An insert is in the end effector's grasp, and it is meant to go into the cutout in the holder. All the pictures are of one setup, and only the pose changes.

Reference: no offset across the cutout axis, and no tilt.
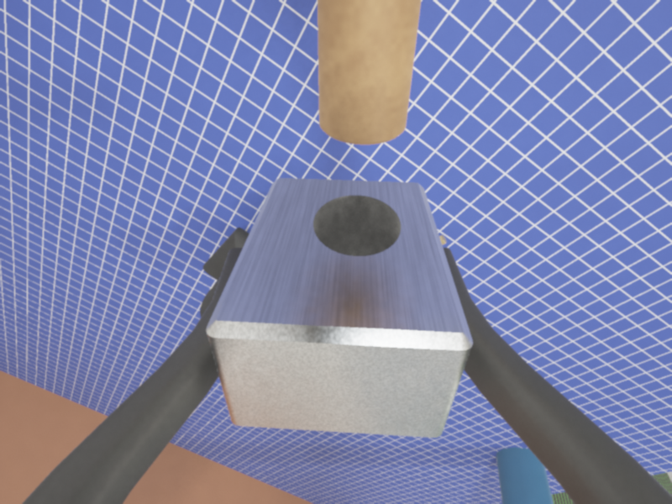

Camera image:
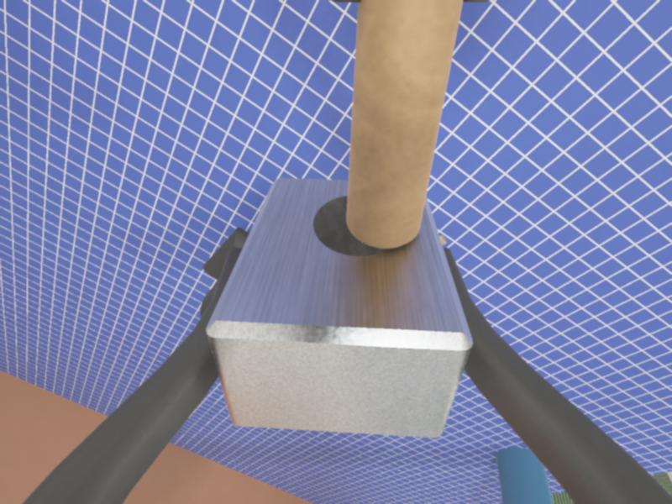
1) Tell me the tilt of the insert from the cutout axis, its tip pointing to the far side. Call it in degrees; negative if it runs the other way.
-1

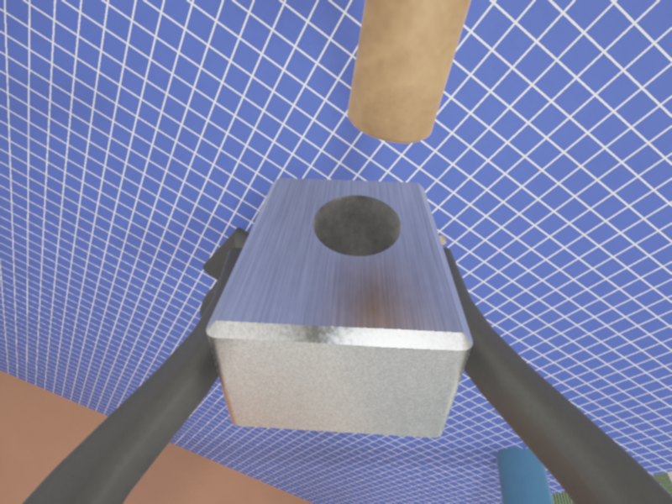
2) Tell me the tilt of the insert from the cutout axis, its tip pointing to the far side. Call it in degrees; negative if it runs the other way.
0
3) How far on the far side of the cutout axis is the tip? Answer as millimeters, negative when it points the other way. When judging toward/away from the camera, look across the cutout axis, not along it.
1.6

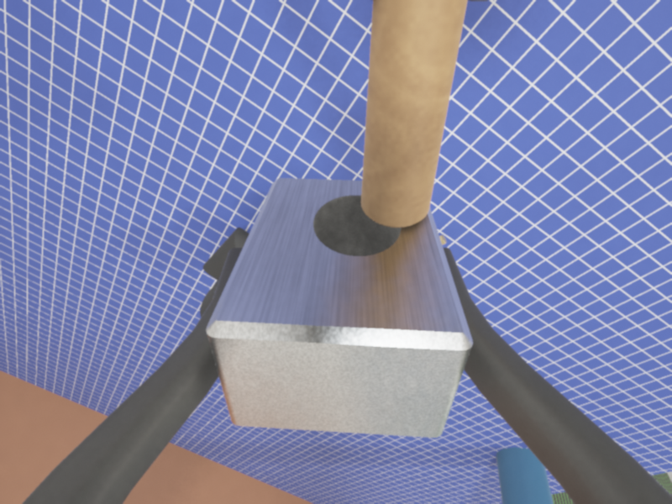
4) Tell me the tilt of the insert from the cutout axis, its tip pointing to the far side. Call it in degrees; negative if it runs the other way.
0
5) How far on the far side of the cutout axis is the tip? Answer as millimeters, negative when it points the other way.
8.7

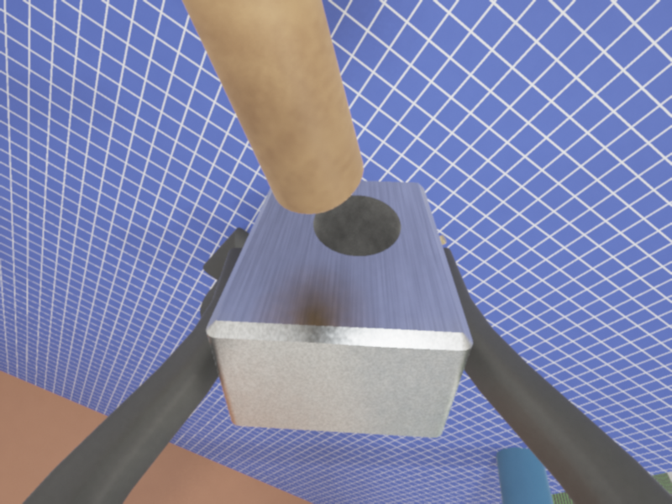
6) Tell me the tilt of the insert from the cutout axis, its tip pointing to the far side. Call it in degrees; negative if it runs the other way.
8
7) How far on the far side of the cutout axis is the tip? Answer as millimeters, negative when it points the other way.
-10.7

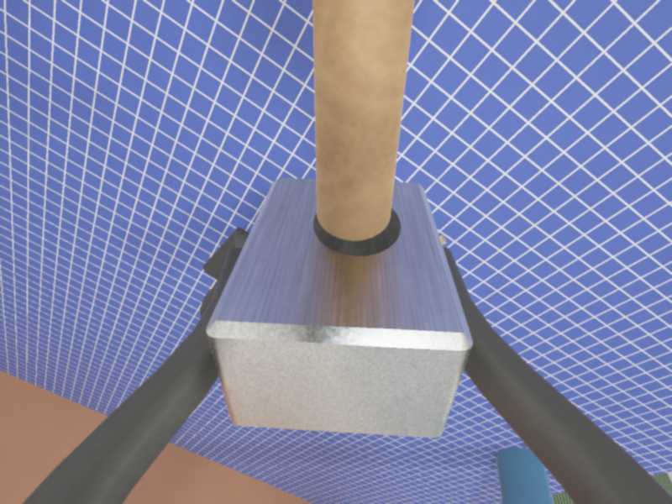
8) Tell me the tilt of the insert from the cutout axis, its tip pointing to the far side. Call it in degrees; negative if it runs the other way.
0
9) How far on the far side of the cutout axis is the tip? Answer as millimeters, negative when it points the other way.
1.0

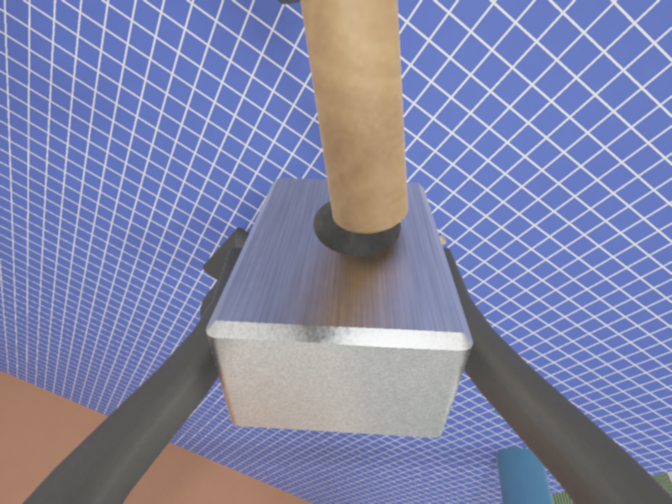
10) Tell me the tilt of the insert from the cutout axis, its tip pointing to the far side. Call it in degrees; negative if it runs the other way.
-7
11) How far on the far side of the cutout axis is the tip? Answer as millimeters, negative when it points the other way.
-0.1

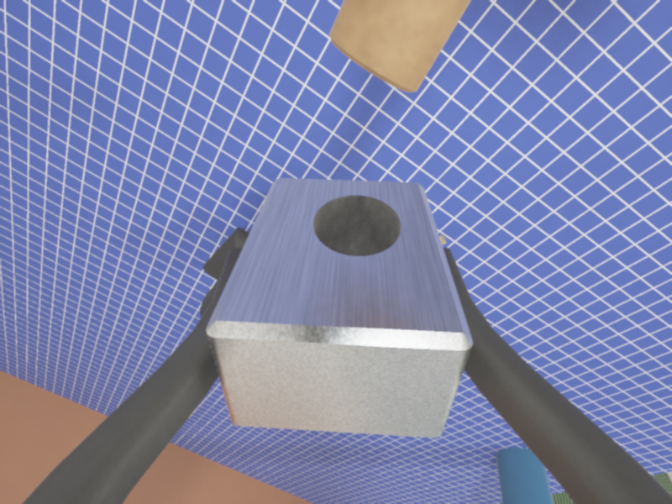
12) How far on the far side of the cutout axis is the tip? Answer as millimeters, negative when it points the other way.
-2.3
